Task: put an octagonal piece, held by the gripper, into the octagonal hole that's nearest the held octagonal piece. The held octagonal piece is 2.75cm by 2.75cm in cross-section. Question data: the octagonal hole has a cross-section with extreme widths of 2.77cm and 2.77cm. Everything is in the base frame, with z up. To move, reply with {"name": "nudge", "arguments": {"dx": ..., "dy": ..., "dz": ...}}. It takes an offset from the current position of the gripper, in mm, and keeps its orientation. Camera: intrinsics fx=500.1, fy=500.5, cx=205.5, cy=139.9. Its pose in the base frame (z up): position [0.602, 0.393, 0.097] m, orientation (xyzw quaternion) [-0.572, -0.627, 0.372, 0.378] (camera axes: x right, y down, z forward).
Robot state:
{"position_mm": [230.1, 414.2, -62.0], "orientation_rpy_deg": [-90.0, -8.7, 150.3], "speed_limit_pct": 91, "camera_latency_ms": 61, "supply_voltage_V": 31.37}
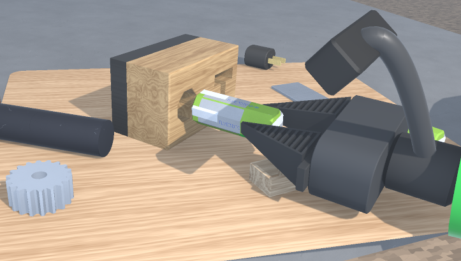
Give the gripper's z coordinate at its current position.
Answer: -62.0
